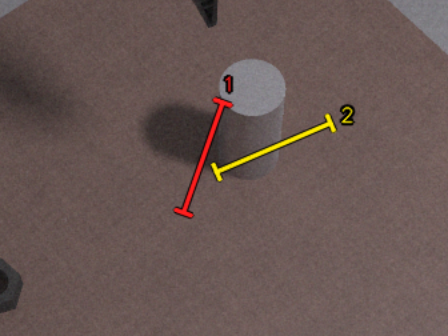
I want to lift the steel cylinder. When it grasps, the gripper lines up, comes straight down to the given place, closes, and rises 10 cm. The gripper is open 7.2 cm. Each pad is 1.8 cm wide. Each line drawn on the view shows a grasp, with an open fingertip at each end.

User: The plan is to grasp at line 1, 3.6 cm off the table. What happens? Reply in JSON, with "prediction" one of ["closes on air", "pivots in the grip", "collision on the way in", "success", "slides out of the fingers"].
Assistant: {"prediction": "collision on the way in"}
